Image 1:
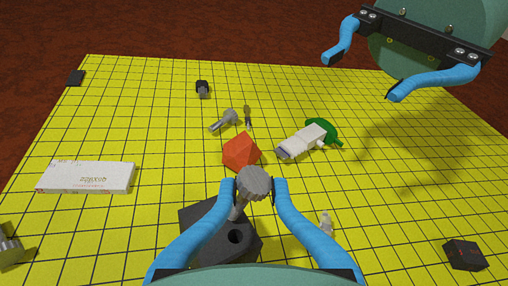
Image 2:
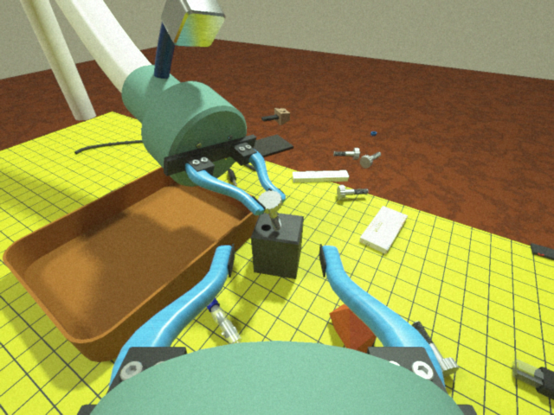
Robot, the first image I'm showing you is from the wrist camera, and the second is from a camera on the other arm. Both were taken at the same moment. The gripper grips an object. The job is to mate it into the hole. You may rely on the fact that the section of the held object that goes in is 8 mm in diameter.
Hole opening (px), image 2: (266, 227)
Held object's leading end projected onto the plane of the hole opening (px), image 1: (230, 219)

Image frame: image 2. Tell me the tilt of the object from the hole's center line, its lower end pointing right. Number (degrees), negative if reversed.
10

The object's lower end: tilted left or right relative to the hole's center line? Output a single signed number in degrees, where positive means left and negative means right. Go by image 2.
-10

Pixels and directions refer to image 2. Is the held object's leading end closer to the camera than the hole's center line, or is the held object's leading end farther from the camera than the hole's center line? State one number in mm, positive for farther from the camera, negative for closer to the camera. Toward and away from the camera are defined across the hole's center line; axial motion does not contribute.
-5
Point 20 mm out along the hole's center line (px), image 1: (239, 219)

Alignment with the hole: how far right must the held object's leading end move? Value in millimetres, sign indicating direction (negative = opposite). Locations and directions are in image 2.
-10

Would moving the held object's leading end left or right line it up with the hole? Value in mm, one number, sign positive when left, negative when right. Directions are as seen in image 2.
10

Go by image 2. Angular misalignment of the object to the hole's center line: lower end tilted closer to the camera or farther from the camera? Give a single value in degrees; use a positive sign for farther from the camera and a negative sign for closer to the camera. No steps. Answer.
11
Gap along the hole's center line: 5 mm
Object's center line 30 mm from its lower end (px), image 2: (271, 206)
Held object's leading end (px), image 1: (231, 215)
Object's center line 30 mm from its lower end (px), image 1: (250, 188)
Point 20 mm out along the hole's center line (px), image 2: (265, 211)
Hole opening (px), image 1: (235, 236)
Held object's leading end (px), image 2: (277, 227)
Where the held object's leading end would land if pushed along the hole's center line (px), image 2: (277, 231)
